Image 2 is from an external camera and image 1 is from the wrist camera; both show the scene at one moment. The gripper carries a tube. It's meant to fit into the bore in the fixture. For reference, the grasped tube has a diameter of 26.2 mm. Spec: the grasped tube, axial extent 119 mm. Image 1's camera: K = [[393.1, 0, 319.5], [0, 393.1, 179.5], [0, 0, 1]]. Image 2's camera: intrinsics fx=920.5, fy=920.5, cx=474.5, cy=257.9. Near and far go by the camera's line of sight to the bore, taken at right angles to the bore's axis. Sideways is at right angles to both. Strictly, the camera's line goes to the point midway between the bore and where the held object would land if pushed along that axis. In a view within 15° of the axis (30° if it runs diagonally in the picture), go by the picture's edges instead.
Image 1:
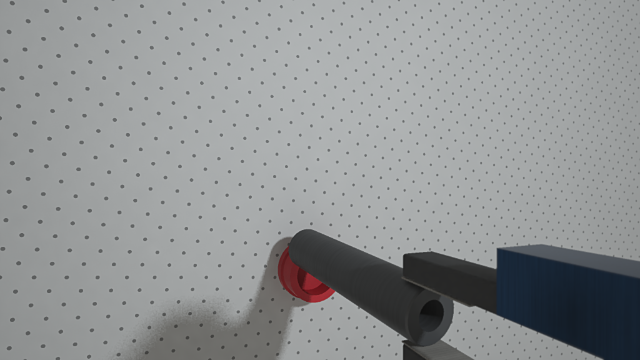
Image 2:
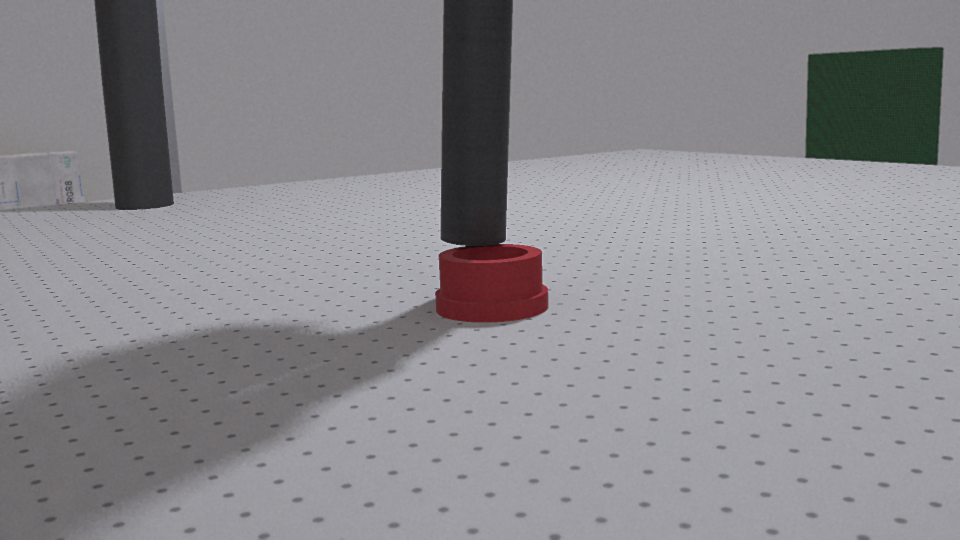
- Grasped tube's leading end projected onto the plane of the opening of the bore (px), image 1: (305, 247)
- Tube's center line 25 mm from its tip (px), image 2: (474, 176)
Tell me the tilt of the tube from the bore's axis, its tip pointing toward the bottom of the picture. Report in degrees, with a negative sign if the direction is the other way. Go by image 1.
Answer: 0
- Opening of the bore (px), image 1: (316, 274)
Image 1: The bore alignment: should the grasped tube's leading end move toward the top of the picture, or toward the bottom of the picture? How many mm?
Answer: 11.6 mm down
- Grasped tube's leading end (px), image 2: (473, 238)
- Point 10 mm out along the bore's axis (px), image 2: (489, 226)
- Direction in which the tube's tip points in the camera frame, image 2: [-0.02, 0.97, 0.24]
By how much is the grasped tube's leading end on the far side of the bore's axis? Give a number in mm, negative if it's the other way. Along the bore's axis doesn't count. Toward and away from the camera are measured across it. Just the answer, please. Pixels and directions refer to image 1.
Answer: -17.8
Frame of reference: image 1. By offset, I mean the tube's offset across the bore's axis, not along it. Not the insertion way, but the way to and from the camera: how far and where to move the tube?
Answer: 17.8 mm farther from the camera
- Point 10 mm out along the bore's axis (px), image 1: (322, 278)
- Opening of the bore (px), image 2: (490, 253)
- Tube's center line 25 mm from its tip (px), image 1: (323, 257)
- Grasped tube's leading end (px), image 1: (306, 248)
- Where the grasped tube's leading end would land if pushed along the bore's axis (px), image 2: (473, 244)
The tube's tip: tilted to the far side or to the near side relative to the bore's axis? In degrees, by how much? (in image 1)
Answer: 5 deg to the near side
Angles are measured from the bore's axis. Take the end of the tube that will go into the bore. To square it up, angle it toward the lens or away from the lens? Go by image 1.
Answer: Away from the lens
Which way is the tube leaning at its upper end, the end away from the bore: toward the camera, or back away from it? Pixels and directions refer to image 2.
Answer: Toward the camera
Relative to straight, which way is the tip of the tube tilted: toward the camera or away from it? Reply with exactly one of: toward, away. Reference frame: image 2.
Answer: away
